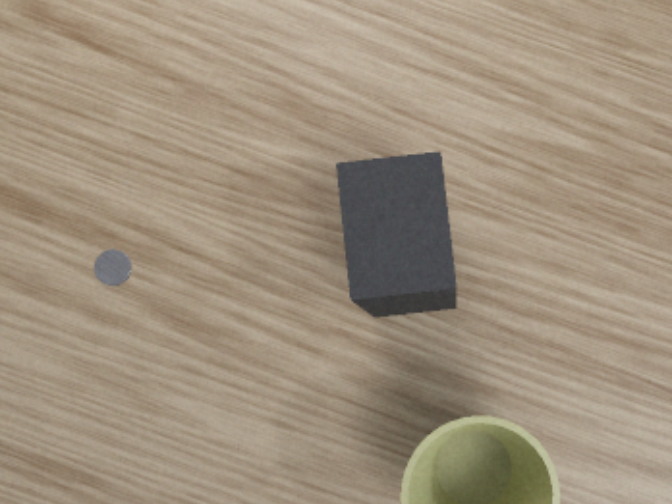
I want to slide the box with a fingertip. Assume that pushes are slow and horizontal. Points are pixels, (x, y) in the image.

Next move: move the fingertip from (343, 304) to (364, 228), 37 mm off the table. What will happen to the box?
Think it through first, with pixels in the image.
In the image, it goes mostly up.
The center of mass is at (403, 245).
The push's line passes left of the center of mass.
Pushing up, left of the center of mass, turns it clockwise.
Answer: It slides, and turns clockwise by about 10° (seen from above).
